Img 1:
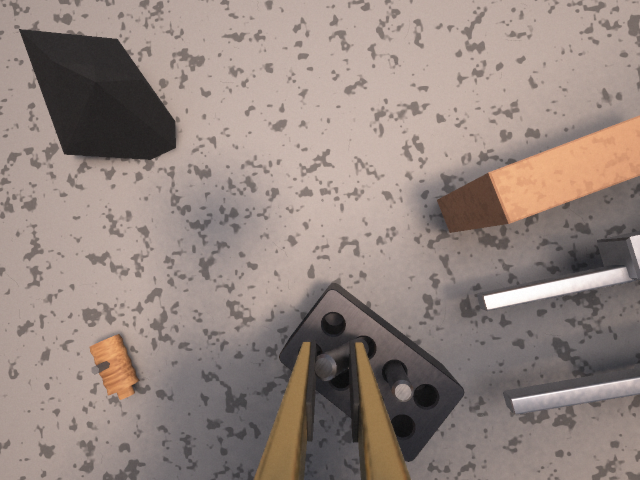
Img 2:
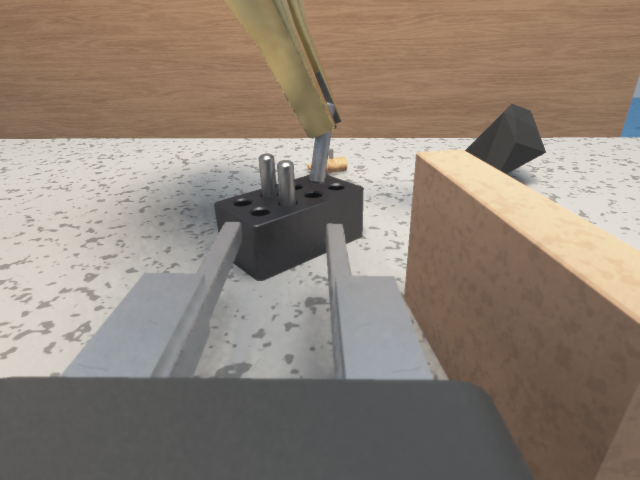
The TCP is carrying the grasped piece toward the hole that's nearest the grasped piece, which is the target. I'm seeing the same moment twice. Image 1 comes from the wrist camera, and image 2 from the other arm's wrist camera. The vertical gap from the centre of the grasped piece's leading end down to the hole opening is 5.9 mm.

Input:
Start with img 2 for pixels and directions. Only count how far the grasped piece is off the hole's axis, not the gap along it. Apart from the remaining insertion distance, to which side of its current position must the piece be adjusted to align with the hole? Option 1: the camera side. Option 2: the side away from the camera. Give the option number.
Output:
1

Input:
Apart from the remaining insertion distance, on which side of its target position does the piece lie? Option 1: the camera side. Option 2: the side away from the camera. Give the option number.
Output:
2

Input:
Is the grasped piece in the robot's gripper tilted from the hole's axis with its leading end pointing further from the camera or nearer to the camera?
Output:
nearer

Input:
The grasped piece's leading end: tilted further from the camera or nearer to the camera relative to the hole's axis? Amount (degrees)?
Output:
nearer, 17°
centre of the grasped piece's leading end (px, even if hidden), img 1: [359, 347]
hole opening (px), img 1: [363, 348]
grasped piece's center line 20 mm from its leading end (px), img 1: [345, 355]
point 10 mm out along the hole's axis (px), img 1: [365, 354]
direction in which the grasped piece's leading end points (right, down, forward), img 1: [0.38, 0.12, 0.92]
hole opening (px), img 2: [313, 194]
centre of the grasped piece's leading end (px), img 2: [316, 183]
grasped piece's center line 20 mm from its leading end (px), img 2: [321, 146]
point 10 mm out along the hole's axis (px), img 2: [312, 177]
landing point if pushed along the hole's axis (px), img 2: [316, 193]
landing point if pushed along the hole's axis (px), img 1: [359, 344]
